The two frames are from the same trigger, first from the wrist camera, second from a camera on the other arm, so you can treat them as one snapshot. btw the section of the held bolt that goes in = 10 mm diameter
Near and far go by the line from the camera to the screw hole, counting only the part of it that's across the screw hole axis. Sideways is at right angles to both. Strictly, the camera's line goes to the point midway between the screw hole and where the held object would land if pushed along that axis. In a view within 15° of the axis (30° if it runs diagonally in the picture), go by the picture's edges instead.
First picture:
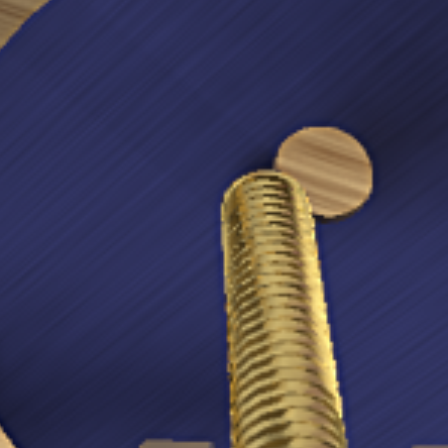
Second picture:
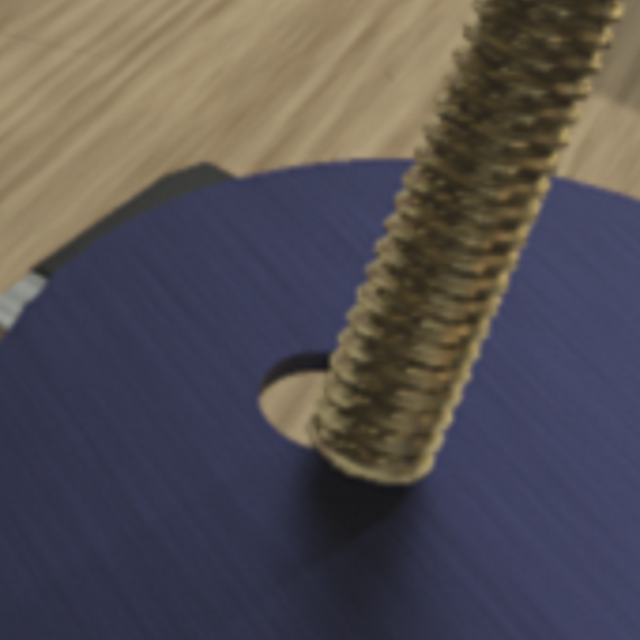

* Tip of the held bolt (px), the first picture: [265, 207]
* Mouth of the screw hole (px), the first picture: [322, 175]
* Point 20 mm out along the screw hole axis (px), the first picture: [288, 241]
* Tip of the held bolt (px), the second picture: [366, 449]
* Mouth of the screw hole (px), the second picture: [329, 399]
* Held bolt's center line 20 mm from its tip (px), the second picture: [461, 217]
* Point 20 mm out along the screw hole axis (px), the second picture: [369, 194]
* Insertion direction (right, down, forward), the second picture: [-0.16, 0.81, 0.56]
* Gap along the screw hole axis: 1.4 mm
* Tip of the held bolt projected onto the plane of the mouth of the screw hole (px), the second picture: [363, 462]
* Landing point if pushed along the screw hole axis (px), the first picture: [268, 202]

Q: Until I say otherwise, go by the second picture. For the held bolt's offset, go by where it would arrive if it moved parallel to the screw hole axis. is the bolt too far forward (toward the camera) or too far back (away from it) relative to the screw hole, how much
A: too far forward, 6.1 mm

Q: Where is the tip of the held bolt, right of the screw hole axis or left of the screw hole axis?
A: Right

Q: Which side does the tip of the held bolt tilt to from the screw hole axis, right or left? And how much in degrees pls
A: 9.2 deg left

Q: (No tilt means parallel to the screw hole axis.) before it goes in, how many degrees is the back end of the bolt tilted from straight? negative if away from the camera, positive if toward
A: -14.1°

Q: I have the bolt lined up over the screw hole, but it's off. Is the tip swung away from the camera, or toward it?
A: Toward the camera.

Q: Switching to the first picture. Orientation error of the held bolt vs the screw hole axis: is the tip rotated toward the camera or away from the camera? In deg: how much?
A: 1.9 deg toward
